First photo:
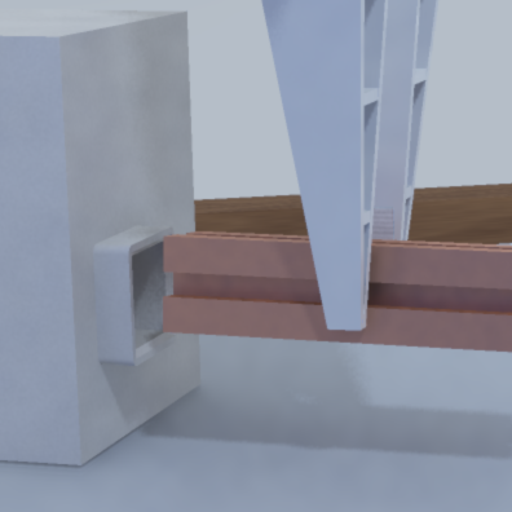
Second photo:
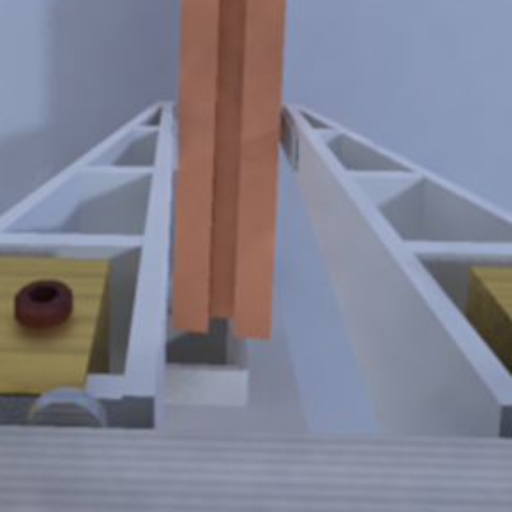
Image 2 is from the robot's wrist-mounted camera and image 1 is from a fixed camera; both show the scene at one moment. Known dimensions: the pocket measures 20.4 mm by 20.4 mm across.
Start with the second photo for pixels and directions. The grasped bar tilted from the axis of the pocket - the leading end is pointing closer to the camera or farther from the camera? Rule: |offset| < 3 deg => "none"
none

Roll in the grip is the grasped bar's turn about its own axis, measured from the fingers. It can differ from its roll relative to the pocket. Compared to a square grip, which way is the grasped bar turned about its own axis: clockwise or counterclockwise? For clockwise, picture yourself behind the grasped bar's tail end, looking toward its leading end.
Clockwise

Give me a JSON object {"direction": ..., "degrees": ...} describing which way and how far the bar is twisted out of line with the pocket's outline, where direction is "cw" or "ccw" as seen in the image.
{"direction": "cw", "degrees": 7}

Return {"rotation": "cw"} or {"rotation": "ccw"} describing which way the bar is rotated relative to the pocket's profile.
{"rotation": "cw"}

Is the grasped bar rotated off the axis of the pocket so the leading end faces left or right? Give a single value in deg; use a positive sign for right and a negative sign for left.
0

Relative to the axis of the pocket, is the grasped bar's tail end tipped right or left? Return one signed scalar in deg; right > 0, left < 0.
0

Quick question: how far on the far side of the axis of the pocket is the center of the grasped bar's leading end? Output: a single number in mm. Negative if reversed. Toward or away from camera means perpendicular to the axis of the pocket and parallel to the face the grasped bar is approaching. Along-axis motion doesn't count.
-4.8
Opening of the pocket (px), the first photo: (154, 295)
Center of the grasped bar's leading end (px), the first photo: (180, 280)
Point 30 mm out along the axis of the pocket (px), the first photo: (285, 301)
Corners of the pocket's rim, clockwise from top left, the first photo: (134, 257), (169, 240), (173, 330), (138, 351)
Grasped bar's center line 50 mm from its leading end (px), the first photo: (408, 292)
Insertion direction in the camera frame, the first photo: [-0.97, -0.05, 0.23]
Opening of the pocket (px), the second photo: (186, 329)
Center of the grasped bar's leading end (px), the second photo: (223, 305)
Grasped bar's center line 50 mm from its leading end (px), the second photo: (231, 82)
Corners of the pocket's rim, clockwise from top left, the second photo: (144, 301), (228, 303), (234, 361), (138, 358)
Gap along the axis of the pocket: 9.4 mm
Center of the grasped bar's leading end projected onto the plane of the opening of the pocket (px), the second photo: (222, 345)
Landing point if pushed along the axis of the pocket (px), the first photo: (139, 278)
